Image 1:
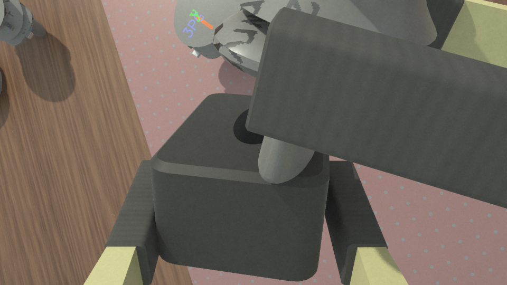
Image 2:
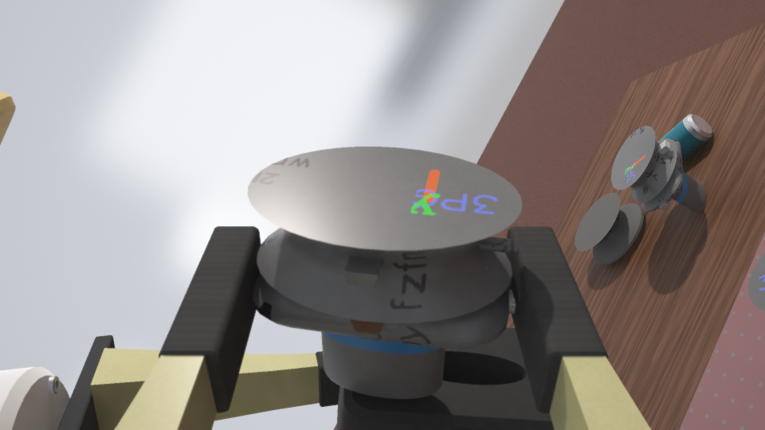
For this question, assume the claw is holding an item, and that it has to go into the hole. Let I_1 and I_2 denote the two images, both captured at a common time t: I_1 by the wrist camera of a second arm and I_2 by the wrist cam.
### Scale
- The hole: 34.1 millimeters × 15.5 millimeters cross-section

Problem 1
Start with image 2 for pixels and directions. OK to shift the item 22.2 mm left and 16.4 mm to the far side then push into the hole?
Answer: Not yet. That move goes the wrong way. Swing the item's tail end 4° right and 13° to the far side, pivoting on its tip. Roll it 13° counterclockwise, as seen from its tail end. Move the item 22.2 mm right and 16.4 mm to the far side. Then push it straight in.

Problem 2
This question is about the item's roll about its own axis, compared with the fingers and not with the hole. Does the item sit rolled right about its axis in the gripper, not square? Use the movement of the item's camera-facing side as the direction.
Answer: no

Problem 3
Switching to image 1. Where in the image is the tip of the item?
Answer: (288, 152)

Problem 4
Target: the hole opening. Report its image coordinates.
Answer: (259, 122)

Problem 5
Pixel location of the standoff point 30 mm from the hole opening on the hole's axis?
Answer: (262, 28)

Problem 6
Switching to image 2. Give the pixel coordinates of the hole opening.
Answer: (467, 367)

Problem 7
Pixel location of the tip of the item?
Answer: (382, 379)

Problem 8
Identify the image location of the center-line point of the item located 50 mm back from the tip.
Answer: (382, 216)

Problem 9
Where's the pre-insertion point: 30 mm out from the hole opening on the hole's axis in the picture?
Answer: (485, 272)

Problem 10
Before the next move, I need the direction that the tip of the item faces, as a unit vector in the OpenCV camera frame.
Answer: [0.00, 0.85, 0.53]

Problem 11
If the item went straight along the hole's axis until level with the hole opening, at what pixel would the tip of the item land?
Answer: (381, 387)

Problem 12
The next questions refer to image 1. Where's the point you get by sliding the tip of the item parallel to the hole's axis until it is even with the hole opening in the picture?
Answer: (287, 161)
